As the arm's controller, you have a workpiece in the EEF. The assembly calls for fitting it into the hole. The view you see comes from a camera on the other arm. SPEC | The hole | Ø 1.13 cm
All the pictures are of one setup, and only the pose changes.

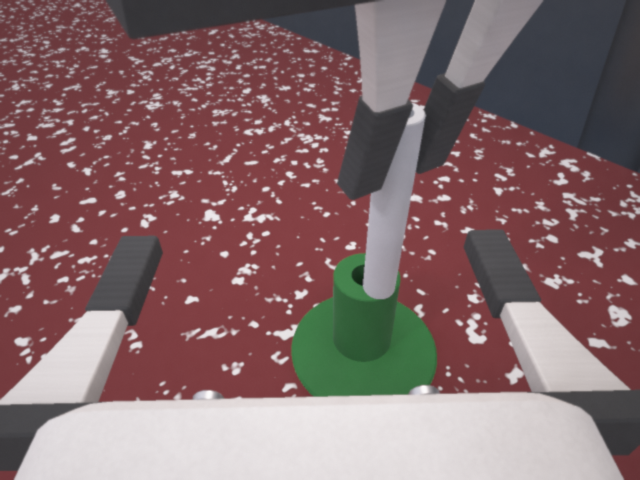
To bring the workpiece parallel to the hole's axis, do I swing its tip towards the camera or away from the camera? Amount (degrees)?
towards, 6°
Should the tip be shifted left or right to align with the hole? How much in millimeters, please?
left, 4.6 mm
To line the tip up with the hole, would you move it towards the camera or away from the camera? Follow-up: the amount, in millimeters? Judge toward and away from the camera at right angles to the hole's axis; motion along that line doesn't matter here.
away, 5.4 mm
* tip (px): [378, 286]

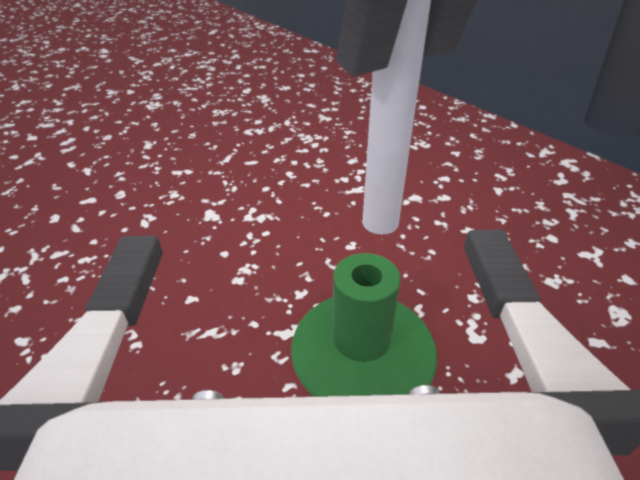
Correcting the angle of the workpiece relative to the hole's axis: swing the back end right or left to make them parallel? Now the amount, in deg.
0°
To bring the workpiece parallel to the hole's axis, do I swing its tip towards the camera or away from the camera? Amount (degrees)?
towards, 2°
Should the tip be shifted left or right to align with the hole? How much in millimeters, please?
left, 2.9 mm
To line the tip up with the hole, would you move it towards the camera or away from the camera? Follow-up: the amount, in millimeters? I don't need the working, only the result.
away, 5.3 mm
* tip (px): [380, 222]

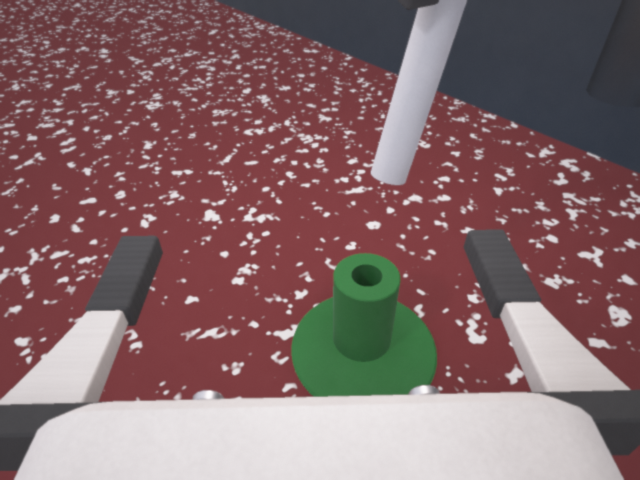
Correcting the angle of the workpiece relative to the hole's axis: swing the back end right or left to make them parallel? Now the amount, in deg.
left, 11°
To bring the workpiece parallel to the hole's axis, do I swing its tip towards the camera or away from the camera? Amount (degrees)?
away, 11°
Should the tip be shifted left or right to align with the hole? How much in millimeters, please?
left, 3.9 mm
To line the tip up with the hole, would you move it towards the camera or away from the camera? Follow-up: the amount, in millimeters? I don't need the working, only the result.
towards, 4.7 mm
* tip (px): [388, 176]

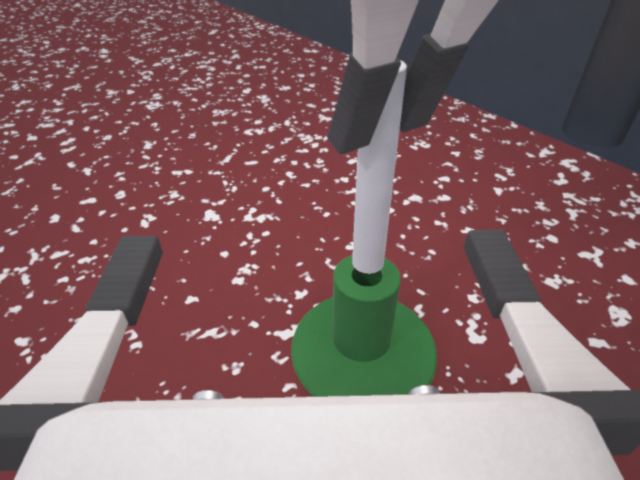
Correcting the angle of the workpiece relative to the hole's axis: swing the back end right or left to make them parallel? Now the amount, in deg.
0°
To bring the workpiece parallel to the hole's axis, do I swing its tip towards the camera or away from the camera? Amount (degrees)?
0°
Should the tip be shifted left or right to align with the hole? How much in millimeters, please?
0.0 mm
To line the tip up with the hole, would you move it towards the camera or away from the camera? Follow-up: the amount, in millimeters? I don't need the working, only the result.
0.0 mm
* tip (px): [367, 262]
